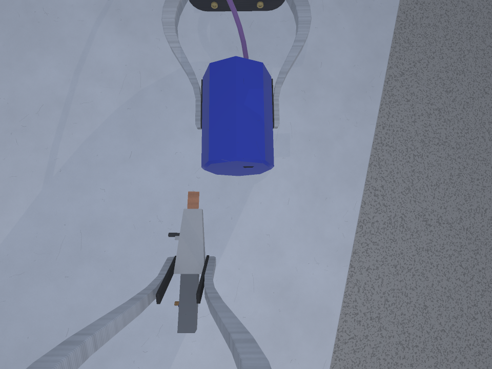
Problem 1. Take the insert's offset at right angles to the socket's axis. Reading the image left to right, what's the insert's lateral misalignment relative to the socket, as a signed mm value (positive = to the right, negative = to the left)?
-29 mm
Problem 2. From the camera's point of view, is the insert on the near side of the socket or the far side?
The near side.
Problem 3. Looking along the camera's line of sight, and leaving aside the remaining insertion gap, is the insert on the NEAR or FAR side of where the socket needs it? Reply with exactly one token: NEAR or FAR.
NEAR
